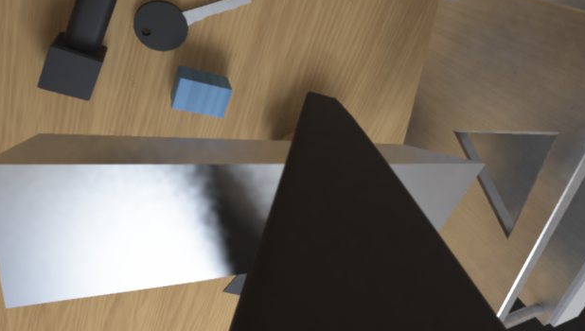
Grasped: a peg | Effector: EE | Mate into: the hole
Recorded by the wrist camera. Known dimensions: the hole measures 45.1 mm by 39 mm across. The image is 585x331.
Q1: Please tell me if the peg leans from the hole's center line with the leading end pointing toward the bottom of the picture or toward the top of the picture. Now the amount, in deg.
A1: 7 deg down
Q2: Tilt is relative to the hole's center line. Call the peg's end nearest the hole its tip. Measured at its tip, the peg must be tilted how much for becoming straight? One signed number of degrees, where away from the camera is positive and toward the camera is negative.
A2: -8°
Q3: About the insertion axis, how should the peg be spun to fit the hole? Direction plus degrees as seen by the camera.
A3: CCW 6°
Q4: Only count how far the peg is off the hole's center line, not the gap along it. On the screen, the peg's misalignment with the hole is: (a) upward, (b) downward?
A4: (b) downward
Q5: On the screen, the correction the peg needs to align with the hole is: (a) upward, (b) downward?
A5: (a) upward
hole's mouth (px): [500, 167]
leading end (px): [434, 184]
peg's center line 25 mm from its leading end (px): [376, 186]
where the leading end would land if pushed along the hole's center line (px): [501, 170]
